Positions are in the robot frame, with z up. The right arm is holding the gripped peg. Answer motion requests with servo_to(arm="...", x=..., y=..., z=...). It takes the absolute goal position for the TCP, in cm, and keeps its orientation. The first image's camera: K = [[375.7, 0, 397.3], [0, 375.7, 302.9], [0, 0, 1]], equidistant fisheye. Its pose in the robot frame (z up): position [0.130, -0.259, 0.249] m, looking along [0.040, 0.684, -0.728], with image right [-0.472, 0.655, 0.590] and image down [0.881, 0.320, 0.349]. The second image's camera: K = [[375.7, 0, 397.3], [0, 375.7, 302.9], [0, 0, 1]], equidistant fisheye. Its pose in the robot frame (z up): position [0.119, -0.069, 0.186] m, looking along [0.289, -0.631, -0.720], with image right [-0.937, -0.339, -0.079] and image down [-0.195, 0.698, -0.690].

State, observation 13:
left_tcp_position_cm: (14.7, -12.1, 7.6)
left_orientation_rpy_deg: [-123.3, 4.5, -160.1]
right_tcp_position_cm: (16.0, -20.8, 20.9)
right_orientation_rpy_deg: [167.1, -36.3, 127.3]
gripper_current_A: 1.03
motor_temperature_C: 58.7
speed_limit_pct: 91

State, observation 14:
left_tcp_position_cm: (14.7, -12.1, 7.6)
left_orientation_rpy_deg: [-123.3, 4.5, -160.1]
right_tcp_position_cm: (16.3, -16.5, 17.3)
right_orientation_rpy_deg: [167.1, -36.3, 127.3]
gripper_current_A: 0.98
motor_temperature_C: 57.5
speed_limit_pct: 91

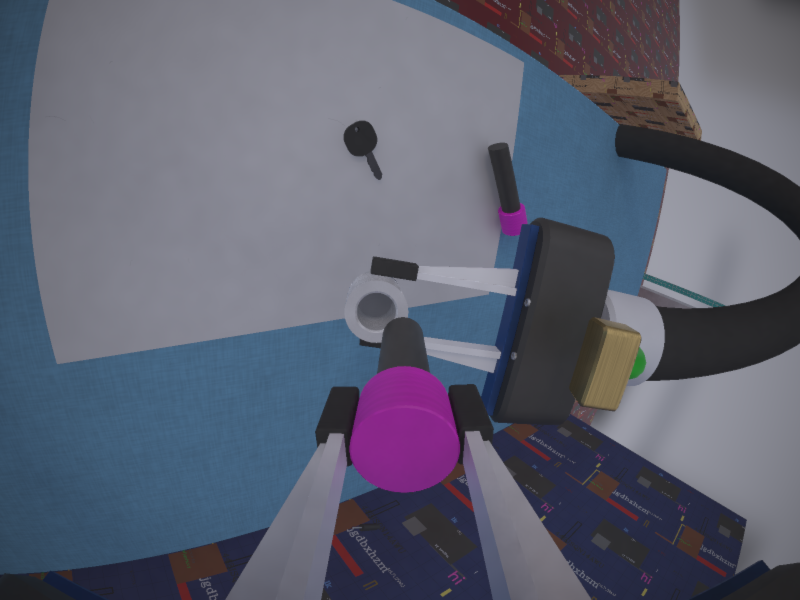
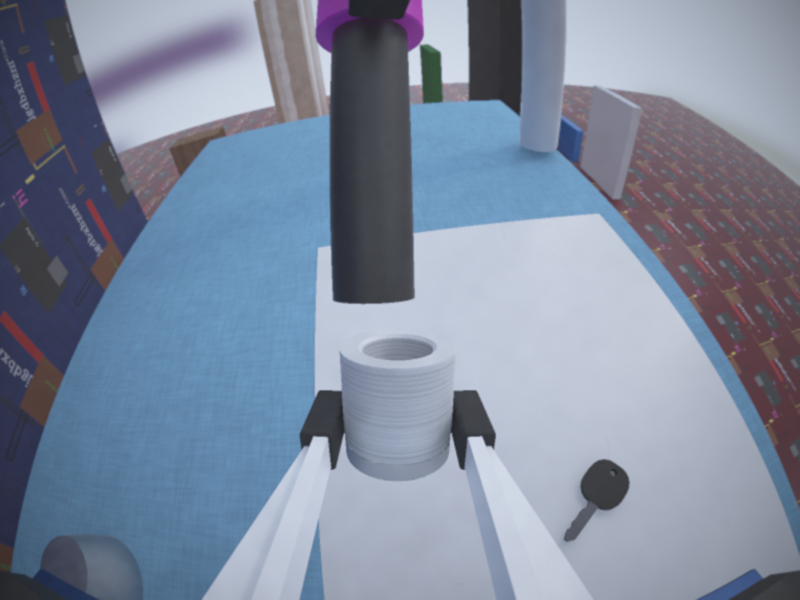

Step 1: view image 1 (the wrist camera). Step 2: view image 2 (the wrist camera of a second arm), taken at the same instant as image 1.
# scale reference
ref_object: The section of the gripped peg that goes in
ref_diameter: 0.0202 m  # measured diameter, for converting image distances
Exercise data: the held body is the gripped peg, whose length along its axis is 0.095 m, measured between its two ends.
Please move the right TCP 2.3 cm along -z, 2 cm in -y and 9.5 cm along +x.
servo_to(arm="right", x=25.8, y=-18.5, z=15.0)
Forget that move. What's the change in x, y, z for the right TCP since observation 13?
(0.3, 4.3, -3.6)
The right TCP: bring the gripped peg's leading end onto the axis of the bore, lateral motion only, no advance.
servo_to(arm="right", x=16.2, y=-17.8, z=16.5)
